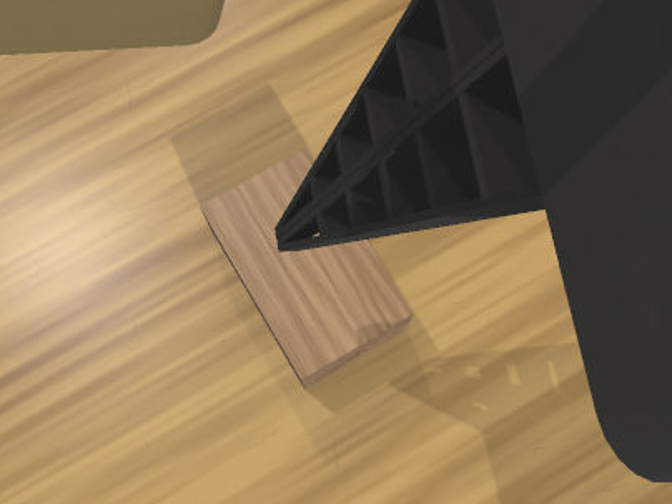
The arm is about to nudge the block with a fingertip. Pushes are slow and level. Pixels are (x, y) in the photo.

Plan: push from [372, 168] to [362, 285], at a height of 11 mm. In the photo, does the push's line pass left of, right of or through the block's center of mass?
Right of it

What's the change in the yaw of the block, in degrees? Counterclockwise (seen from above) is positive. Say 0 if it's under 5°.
-15
